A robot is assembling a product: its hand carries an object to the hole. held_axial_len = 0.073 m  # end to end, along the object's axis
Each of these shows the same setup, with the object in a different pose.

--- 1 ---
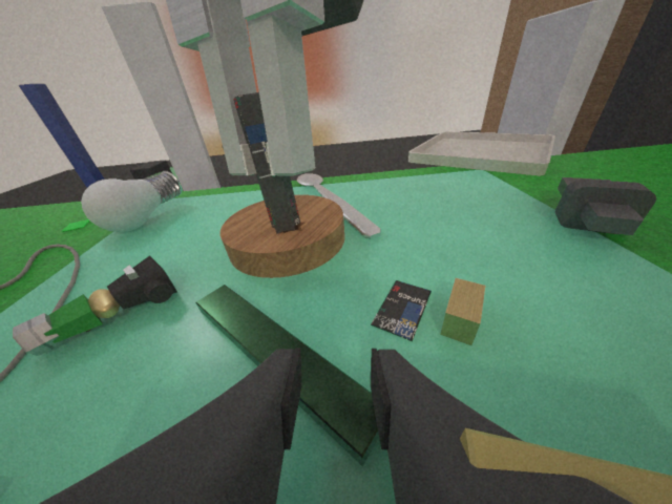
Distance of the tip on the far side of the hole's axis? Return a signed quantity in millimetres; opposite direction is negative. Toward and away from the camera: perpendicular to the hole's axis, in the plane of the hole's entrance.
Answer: -2.7
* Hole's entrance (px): (292, 226)
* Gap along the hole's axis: 1.1 mm

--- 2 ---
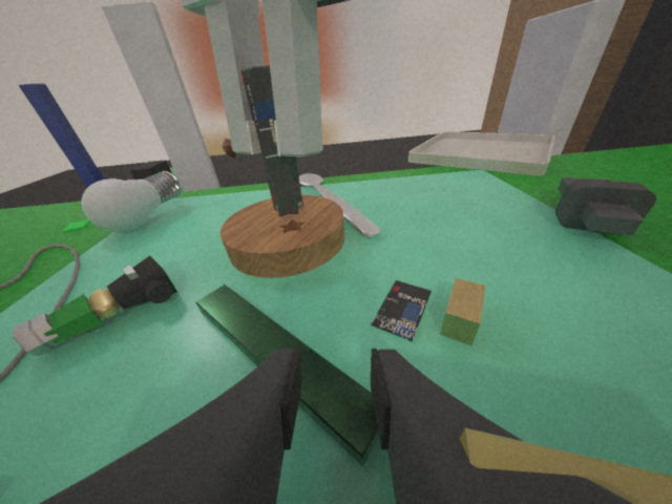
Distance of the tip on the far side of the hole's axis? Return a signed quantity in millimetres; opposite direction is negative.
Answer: 0.0
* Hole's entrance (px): (292, 226)
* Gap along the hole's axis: 10.9 mm

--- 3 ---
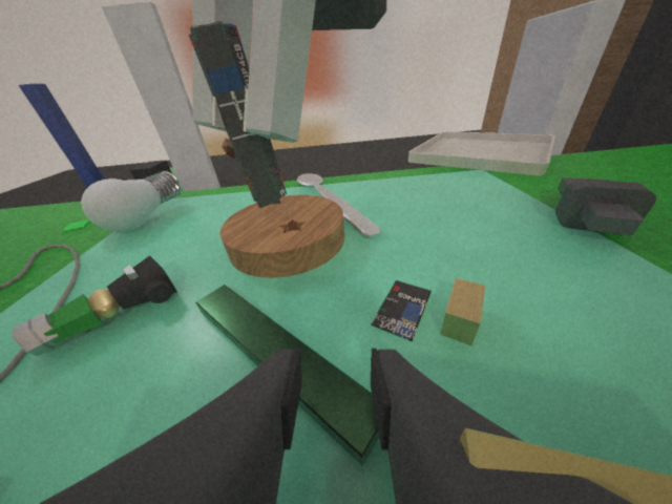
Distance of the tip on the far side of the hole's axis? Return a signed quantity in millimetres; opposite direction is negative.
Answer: -11.6
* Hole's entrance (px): (292, 226)
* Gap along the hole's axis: 24.0 mm

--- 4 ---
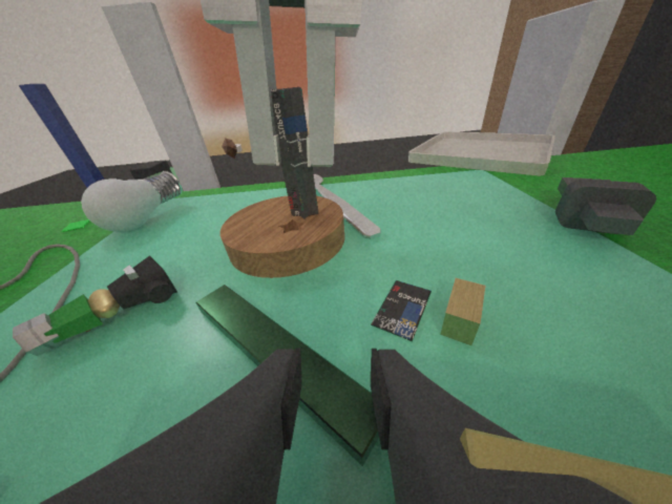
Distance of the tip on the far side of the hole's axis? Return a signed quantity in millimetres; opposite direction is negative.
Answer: 11.4
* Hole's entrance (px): (292, 226)
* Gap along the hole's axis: 1.9 mm
